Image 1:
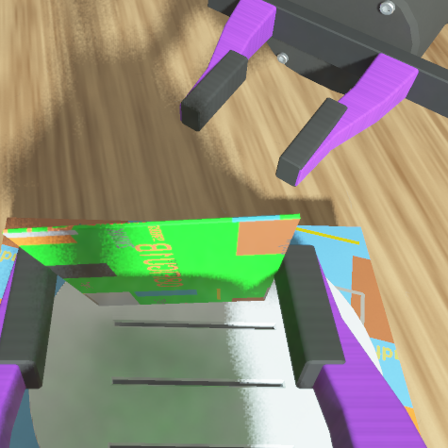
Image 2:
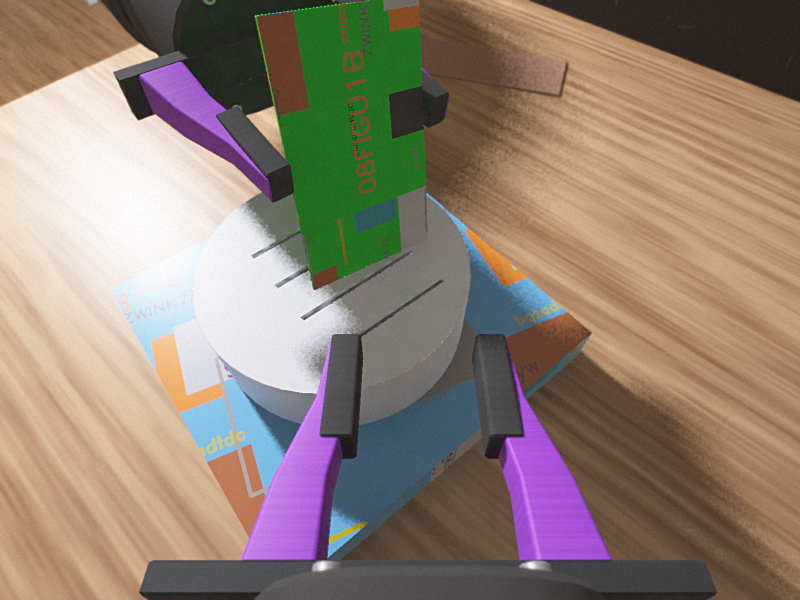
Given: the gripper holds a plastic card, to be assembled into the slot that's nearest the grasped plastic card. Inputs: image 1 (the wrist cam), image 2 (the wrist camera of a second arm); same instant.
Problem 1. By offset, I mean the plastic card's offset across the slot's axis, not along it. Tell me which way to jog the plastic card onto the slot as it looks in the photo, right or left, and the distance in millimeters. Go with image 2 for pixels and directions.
Left, 6.5 millimeters
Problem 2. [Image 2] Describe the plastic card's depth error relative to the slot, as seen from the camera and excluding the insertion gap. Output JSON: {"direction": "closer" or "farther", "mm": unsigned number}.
{"direction": "farther", "mm": 0.7}
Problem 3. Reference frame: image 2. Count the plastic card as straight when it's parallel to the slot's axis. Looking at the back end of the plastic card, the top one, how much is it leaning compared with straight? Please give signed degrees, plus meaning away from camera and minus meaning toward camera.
+21°
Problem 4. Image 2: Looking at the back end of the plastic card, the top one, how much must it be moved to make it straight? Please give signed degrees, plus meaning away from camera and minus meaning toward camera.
-21°
